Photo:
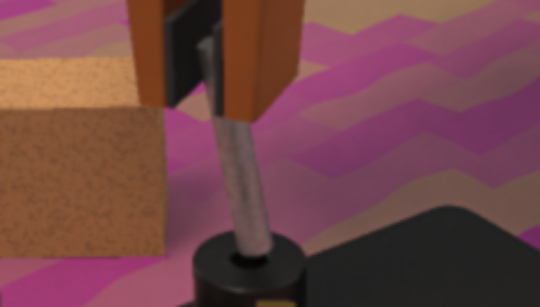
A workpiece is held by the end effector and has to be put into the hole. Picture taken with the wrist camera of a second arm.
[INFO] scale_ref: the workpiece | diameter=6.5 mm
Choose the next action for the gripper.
Swing the workpiece's rear end 10 degrees to the right and 3 degrees toward the viewer, pivoting on its leading end. Move the workpiece 0.1 cm to the left and 0.1 cm away from the viewer. Then slide it straight in.
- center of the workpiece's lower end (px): [255, 246]
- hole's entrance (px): [249, 257]
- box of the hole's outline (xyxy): [230, 247, 268, 268]
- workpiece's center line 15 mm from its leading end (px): [241, 174]
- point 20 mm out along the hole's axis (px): [248, 163]
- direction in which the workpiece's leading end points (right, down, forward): [0.21, 0.90, 0.37]
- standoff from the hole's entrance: 0.3 cm
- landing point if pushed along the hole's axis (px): [255, 261]
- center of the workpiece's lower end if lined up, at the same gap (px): [249, 242]
